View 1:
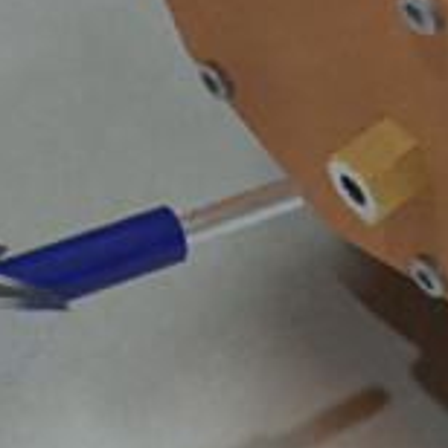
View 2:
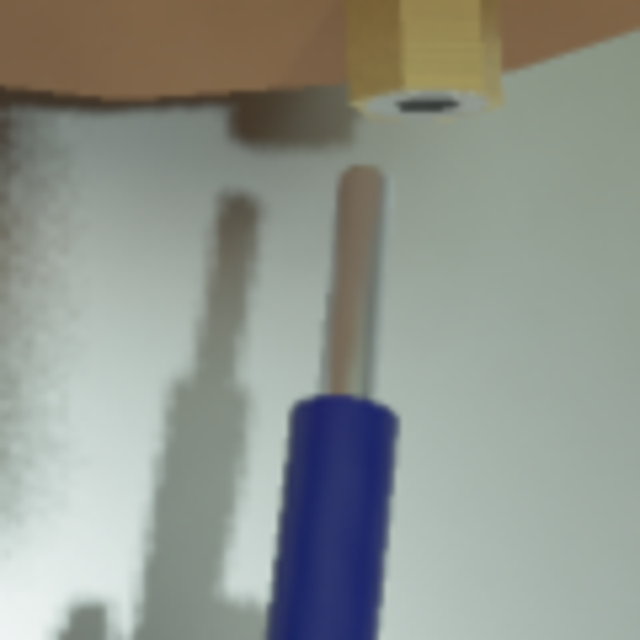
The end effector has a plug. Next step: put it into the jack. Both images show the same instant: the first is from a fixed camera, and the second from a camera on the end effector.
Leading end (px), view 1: (298, 190)
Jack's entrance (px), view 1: (353, 190)
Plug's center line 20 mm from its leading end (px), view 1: (157, 238)
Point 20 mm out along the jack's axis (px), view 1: (229, 283)
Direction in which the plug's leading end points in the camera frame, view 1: [0.84, -0.33, 0.42]
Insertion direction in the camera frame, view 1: [0.75, -0.59, 0.28]
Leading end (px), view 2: (366, 174)
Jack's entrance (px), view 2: (426, 104)
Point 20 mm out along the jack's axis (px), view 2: (437, 391)
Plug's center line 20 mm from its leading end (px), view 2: (342, 444)
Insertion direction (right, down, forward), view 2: [0.00, -1.00, 0.08]
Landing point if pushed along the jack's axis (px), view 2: (363, 102)
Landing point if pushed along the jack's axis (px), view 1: (329, 167)
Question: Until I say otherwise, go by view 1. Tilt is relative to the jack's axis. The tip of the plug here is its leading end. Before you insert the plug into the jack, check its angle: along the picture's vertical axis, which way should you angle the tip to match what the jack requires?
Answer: Up
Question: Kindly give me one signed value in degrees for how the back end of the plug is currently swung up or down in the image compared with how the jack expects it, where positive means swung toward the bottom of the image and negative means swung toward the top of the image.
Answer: -16°
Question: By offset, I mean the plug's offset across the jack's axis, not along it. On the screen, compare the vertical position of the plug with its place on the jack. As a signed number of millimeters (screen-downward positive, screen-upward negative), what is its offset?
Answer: -4.1 mm
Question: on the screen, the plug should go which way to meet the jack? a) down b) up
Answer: a
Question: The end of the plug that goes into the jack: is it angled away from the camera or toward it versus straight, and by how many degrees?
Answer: Away from the camera, 8°
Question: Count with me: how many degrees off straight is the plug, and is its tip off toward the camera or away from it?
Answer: 8 degrees, away from the camera.
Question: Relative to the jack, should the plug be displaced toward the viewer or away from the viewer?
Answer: Toward the viewer
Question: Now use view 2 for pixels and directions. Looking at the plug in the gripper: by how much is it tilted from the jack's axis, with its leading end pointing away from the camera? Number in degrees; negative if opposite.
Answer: 17
